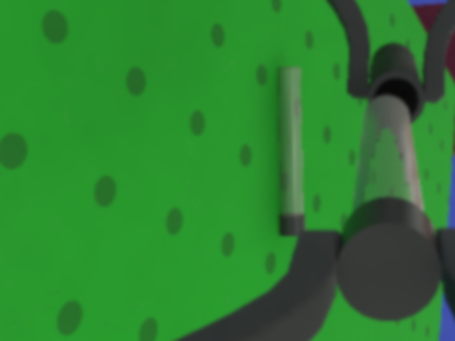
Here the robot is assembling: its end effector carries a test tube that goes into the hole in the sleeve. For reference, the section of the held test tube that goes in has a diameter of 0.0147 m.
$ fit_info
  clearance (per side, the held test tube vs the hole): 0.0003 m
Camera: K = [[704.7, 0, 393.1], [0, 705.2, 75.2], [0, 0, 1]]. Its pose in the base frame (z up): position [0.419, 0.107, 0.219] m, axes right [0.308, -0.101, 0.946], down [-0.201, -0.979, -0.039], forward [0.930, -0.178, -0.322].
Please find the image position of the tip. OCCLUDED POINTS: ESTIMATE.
(386, 117)

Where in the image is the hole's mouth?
(396, 100)

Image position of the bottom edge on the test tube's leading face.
(386, 137)

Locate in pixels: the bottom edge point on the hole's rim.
(396, 122)

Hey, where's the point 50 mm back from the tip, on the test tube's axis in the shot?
(387, 164)

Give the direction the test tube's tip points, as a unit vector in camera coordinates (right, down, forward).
[-0.01, -0.18, 0.98]

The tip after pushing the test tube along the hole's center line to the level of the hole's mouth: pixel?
(386, 110)

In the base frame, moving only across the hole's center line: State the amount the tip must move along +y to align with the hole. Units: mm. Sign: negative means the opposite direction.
+3.3

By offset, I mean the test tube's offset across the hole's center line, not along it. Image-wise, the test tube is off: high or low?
Low

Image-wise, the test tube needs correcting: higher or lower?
Higher

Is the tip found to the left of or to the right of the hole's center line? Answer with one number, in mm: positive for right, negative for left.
-3.3

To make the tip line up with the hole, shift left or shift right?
right

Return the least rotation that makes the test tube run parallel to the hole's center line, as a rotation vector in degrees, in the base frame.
[0, 0, 0]

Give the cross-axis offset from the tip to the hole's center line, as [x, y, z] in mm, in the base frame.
[1.2, 3.3, 3.5]

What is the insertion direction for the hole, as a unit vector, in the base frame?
[0.95, 0.00, -0.32]

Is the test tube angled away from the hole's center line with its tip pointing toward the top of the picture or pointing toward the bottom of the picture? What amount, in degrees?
0°
